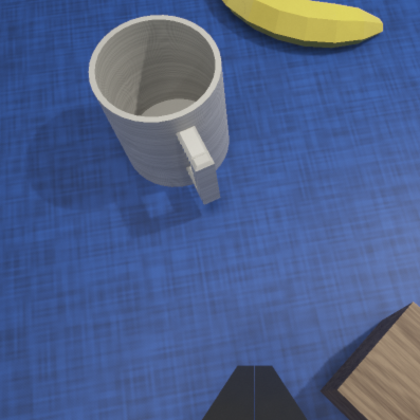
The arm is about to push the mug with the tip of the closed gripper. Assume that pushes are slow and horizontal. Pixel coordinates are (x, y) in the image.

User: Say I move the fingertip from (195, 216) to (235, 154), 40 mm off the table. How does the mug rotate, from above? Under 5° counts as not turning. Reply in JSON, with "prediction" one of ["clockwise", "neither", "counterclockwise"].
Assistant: {"prediction": "counterclockwise"}
